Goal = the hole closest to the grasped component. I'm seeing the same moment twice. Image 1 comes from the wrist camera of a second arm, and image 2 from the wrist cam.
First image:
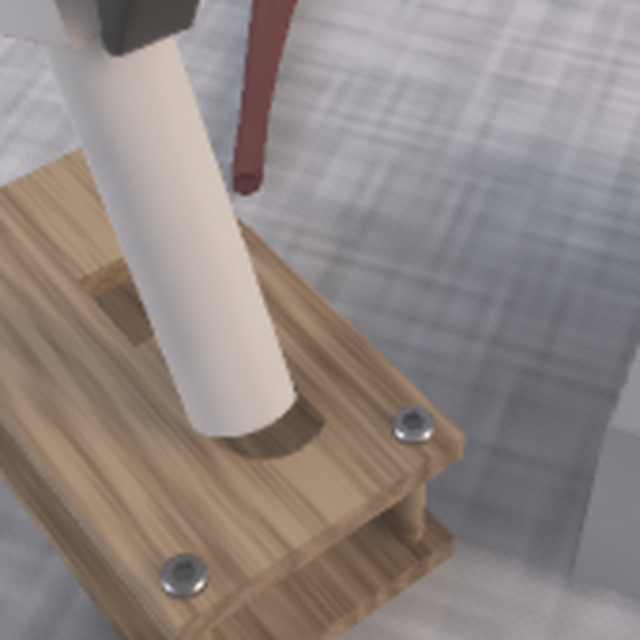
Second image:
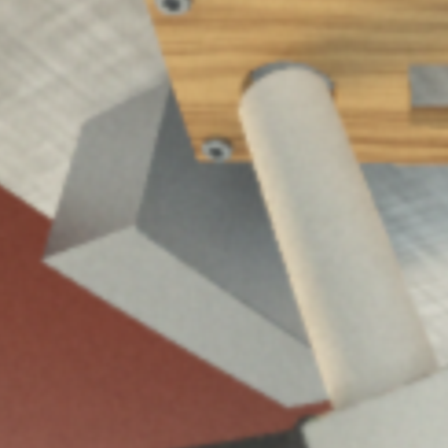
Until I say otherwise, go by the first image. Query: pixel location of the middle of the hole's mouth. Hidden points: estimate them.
[265, 408]
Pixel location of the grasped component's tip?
[243, 401]
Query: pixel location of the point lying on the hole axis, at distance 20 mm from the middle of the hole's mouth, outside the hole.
[258, 322]
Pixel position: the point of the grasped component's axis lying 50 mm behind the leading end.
[132, 98]
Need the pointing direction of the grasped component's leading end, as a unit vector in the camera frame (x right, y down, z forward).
[0.26, 0.82, 0.51]
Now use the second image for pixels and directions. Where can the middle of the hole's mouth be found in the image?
[290, 96]
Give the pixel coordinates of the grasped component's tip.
[284, 103]
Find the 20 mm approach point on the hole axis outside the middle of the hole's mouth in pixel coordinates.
[276, 184]
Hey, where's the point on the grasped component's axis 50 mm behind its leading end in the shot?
[369, 339]
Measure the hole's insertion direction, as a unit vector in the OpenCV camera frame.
[0.04, -0.82, 0.57]
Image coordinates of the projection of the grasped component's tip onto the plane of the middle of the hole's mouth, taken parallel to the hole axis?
[287, 83]
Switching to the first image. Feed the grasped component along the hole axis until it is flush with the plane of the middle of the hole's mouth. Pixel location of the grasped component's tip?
[245, 420]
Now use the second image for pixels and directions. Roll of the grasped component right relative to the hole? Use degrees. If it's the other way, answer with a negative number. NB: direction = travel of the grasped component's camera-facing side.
-9
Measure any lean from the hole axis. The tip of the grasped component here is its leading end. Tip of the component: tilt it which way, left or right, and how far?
21° to the right
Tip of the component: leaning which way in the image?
Left
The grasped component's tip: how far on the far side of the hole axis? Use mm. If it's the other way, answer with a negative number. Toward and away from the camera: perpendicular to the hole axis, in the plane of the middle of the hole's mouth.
-3.7
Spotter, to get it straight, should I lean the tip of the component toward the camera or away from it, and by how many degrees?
Toward the camera, 7°
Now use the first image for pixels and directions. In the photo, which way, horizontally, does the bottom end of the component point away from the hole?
Right
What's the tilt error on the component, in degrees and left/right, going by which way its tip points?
12° right
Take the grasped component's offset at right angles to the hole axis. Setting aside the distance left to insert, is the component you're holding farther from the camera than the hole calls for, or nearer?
Nearer
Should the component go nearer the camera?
No
